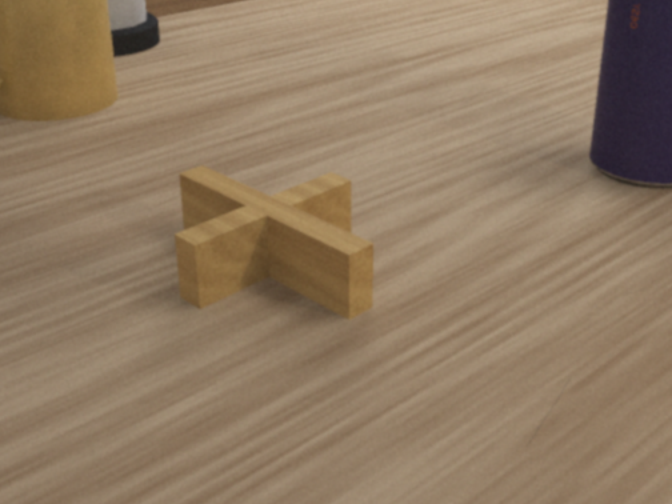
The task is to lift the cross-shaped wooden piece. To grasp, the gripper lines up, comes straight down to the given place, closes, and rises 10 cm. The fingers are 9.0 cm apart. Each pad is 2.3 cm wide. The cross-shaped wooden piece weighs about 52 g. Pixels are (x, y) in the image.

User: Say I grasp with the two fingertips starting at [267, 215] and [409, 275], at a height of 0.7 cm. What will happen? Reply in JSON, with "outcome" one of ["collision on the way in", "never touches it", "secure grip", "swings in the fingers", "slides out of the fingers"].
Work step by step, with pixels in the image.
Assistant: Way in: clear.
The fingers overlap it by 2.4 cm from their tips.
Width at the pads: 1.6 cm
Once gripped, the pads press on it head-on.
Weight: about 52 g
Center of mass: [269, 236], 2.6 cm horizontally from the middle of where it's gripped
The pads can hold that.
Answer: {"outcome": "secure grip"}
